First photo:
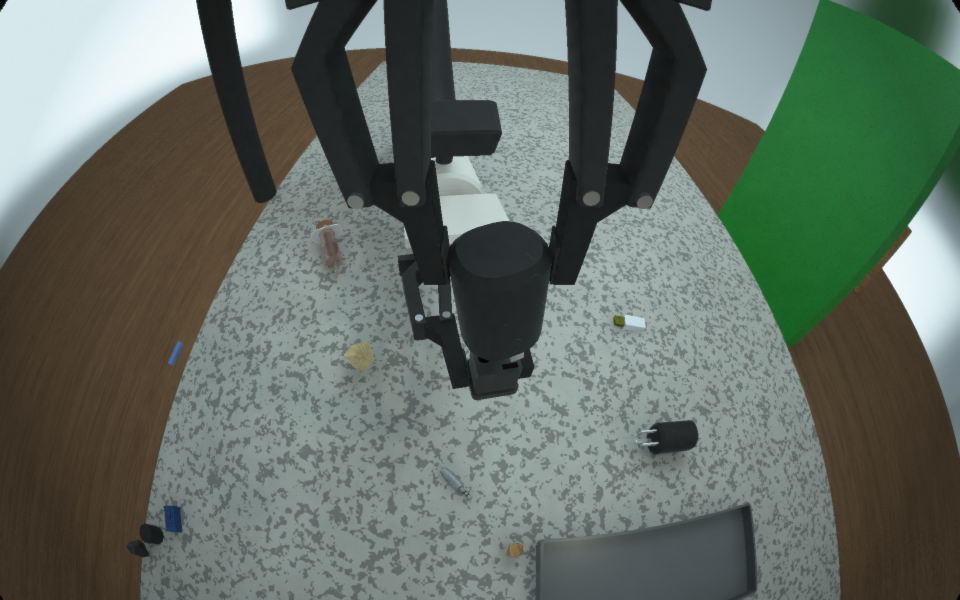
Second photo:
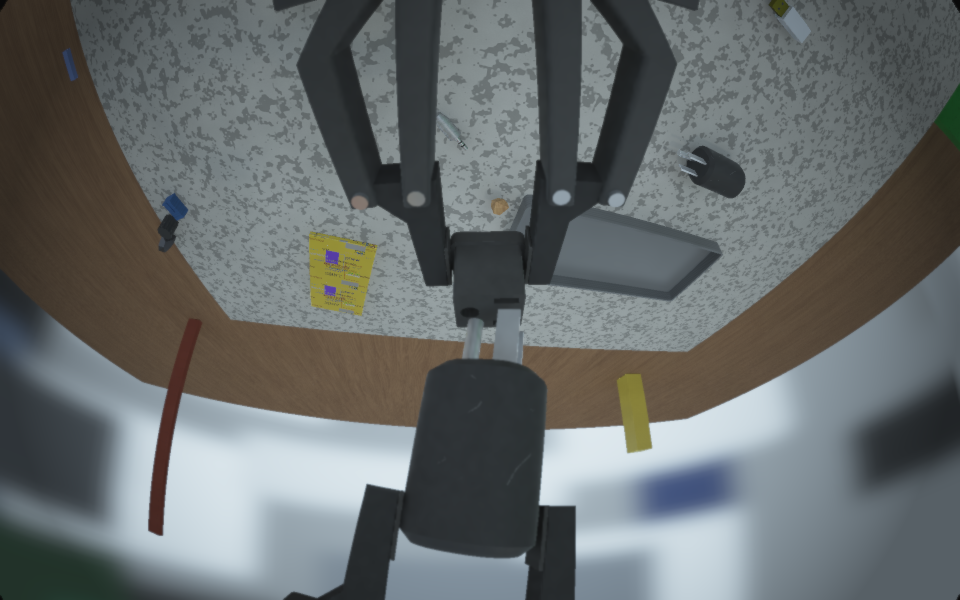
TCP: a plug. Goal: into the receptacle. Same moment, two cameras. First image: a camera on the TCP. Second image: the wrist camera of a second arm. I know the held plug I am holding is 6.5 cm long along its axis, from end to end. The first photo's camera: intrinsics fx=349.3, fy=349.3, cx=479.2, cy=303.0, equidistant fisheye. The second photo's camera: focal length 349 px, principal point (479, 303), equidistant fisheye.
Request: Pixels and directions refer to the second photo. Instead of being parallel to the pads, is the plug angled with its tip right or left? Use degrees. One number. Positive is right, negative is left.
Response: 1
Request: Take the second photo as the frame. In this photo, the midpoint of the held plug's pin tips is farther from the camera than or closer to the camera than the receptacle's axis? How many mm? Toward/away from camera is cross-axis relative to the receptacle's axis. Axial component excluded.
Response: 0 mm
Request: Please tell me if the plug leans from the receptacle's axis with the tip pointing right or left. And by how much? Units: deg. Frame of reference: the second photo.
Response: Right, 8 deg
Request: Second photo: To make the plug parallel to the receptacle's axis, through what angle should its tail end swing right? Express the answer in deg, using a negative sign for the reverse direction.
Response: 8
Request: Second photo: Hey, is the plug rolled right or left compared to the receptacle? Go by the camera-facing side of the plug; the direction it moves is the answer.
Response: Left
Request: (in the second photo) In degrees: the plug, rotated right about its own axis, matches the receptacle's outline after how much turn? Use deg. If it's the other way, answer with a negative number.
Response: 10
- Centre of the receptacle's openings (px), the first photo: (496, 355)
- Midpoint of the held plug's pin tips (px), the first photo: (500, 351)
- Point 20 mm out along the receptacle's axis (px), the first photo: (501, 331)
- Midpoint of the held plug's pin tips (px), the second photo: (495, 321)
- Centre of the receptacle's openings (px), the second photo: (489, 312)
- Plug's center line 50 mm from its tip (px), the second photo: (473, 491)
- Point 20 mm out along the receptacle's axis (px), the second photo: (490, 373)
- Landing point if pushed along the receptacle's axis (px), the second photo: (494, 312)
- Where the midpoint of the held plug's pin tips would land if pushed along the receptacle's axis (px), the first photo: (499, 355)
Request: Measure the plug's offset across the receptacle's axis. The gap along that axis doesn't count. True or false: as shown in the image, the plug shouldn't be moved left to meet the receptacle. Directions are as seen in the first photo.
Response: False
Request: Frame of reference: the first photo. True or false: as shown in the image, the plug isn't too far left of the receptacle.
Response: True
